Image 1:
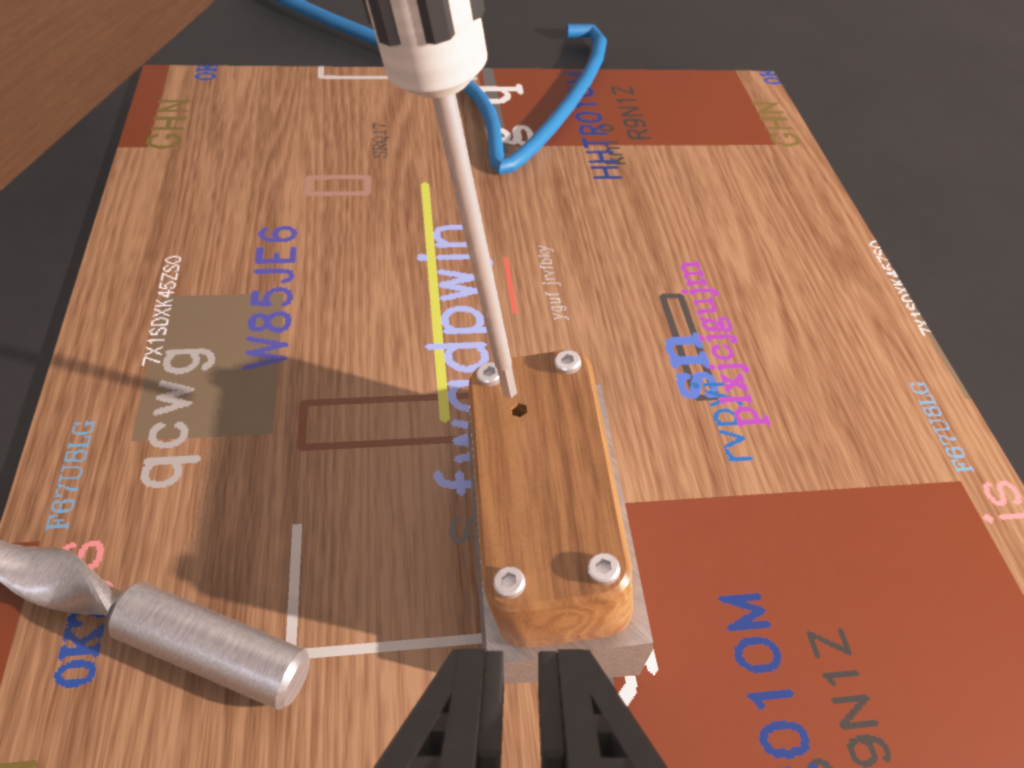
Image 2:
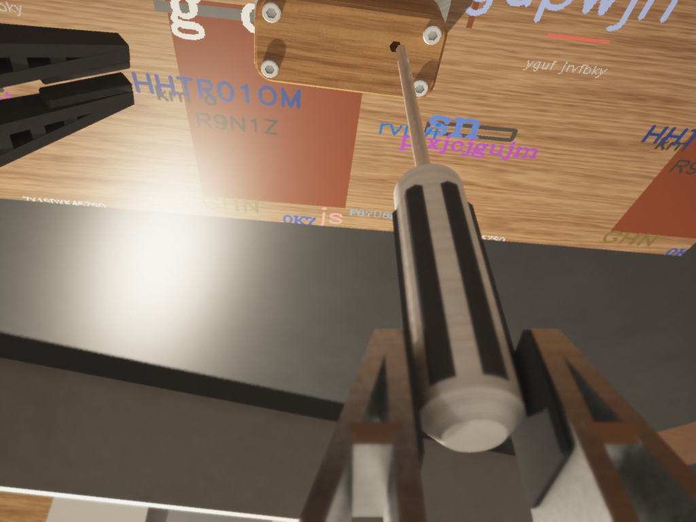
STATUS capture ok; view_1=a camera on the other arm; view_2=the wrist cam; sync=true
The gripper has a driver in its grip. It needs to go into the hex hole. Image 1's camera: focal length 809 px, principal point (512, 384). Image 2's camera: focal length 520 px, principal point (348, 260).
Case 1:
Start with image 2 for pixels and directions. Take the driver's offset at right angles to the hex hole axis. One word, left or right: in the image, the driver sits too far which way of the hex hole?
right

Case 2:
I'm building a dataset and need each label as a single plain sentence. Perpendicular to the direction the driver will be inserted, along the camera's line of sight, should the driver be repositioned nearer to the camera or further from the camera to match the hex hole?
It should be repositioned further from the camera.

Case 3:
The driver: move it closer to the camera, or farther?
Farther

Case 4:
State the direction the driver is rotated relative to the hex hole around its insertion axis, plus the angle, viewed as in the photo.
counterclockwise, 8°

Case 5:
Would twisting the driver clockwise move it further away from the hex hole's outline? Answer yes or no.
No

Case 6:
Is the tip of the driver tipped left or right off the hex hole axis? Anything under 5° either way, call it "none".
none

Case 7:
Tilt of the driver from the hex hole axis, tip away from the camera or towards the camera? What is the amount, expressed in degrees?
0°
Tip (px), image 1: (509, 392)
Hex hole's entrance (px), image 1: (519, 410)
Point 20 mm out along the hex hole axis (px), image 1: (507, 353)
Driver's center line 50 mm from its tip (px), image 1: (470, 218)
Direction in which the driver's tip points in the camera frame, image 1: [0.13, 0.61, 0.78]
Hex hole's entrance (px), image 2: (395, 46)
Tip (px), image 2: (401, 49)
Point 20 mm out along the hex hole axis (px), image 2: (399, 71)
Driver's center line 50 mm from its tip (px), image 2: (415, 125)
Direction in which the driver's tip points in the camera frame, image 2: [0.00, -0.69, 0.73]
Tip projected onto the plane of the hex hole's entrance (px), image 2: (399, 43)
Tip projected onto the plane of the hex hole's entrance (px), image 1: (512, 406)

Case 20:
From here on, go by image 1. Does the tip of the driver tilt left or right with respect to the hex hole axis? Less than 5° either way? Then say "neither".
neither

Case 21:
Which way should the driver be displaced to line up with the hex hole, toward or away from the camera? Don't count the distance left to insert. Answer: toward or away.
toward

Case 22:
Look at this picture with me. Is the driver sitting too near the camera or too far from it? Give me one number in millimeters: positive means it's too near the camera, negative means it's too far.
-1.3 mm
